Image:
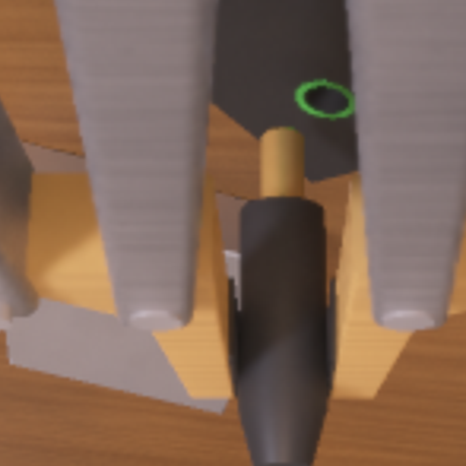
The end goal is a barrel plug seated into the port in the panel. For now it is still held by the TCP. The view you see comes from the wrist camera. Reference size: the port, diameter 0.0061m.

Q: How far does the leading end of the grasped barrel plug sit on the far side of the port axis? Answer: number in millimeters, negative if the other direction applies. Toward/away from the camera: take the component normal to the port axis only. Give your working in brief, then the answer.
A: Tip at (282, 133), port at (326, 100)
Gap along the axis ≈ 5.8 mm
Pushed straight in, it lands at (290, 95)
Its miss has a component of 2.7 px farther from the camera
Scale that way ≈ 4.44 px/mm
Offset = 2.7 / 4.44 = 0.6 mm
Final answer: 0.6

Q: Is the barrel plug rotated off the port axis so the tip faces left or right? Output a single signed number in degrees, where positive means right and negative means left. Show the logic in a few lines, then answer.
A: Tip at (282, 133)
30 mm back along its center line: (282, 359)
If it were straight, that would be at (236, 347)
The difference has a component of 47.2 px right
At about 8.33 px/mm, that's 47.2 / 8.33 = 5.7 mm
Its tail end leans asin(5.7 / 30) = 11° that way, so its tip points left
Final answer: -11

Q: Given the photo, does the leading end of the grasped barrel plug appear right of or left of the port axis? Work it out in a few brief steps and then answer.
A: Tip at (282, 133), port at (326, 100)
Gap along the axis ≈ 5.8 mm
Pushed straight in, it lands at (290, 95)
Its miss has a component of 35.7 px left
Scale that way ≈ 7.72 px/mm
Offset = 35.7 / 7.72 = 4.6 mm
Final answer: left

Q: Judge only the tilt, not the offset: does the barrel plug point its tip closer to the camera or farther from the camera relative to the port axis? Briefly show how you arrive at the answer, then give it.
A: If it were straight, the barrel plug would be seen about 58° from end-on
It's seen about 63° from end-on
Its tail end leans 63 - 58 = 5° farther from the camera, so its tip points closer to the camera
Final answer: closer

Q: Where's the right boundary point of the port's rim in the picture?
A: (349, 104)

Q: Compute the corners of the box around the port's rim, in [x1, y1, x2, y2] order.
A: [303, 85, 349, 113]

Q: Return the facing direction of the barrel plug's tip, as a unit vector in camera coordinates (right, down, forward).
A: [0.00, -0.97, 0.25]

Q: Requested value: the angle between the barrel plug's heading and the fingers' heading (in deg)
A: 90°
